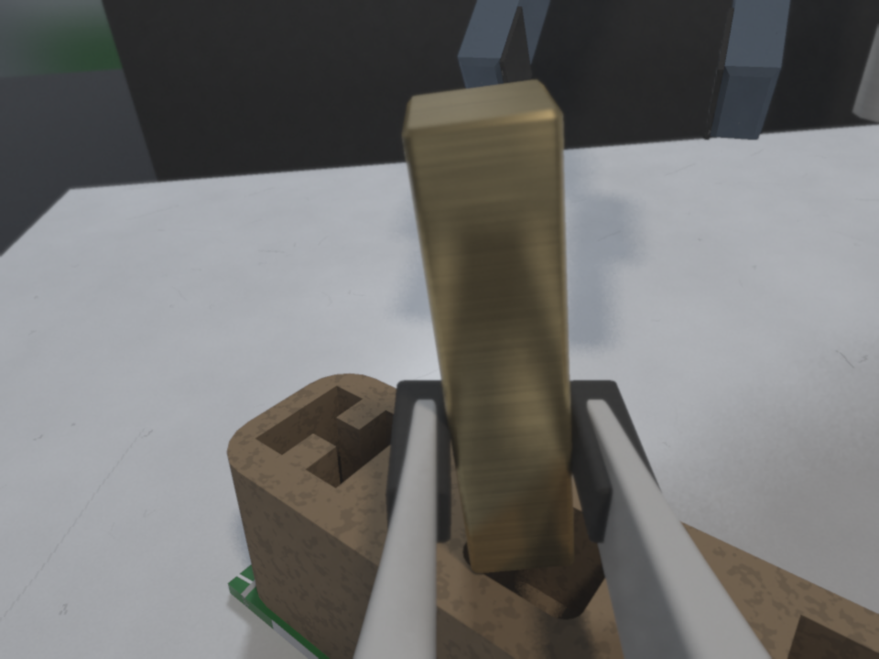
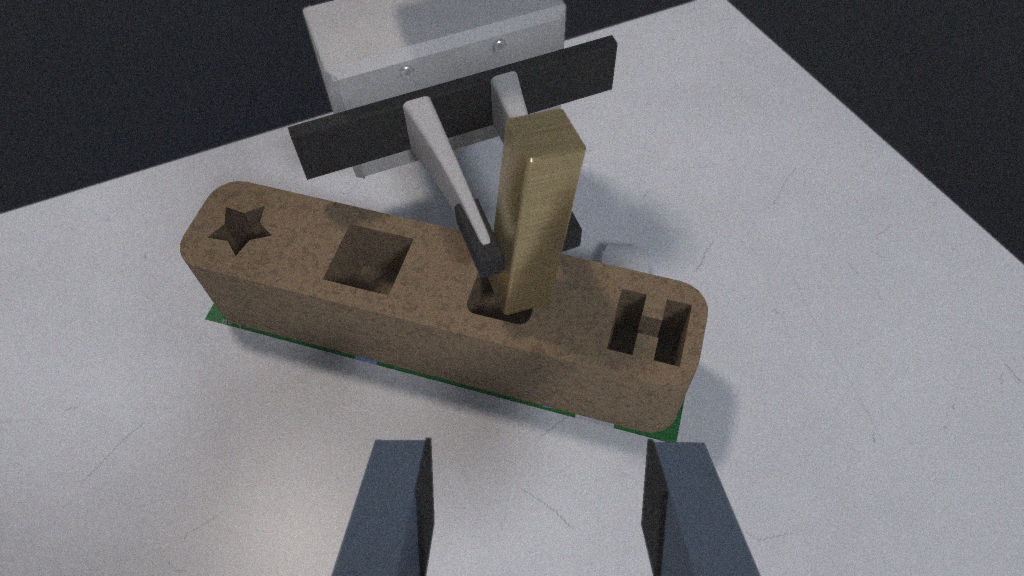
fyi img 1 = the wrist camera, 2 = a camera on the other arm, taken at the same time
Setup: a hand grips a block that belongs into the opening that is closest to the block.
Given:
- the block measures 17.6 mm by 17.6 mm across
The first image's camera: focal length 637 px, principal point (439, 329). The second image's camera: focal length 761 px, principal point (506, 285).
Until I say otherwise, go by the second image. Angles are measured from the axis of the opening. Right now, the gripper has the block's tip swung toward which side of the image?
Left

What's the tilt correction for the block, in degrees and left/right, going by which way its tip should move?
7° right

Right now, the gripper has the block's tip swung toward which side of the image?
Left

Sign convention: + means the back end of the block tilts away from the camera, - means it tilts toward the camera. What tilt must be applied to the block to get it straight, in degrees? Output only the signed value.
-4

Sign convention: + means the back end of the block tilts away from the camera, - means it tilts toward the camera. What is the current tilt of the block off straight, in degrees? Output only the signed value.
+4

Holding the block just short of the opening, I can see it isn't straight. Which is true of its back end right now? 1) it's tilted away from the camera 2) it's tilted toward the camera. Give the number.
1

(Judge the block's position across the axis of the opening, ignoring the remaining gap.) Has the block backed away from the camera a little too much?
No

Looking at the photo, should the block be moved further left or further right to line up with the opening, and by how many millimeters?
Further left, 5 mm

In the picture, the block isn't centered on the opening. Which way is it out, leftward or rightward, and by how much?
Rightward, 5 mm
